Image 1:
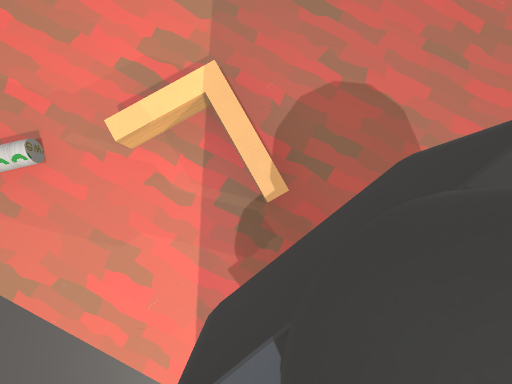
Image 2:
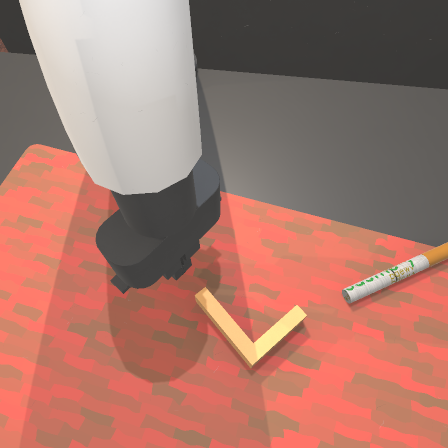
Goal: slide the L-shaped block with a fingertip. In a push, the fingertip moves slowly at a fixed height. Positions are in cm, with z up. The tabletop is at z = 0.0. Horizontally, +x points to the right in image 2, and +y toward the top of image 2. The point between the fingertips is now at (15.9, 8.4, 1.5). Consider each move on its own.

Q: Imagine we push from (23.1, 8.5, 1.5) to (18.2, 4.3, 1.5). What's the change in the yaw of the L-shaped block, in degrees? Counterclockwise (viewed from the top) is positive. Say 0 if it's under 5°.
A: 24

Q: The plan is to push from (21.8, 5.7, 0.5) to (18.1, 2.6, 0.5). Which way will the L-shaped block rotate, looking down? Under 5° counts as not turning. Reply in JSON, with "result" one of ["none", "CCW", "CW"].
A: {"result": "CCW"}

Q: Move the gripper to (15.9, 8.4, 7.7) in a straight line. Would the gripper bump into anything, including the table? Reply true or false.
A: false

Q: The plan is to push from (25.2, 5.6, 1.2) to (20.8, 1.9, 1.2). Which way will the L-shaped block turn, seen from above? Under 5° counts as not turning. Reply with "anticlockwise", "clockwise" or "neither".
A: anticlockwise

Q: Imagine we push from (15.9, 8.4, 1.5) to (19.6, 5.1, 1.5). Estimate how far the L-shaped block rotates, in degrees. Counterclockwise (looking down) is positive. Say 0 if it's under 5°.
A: 0
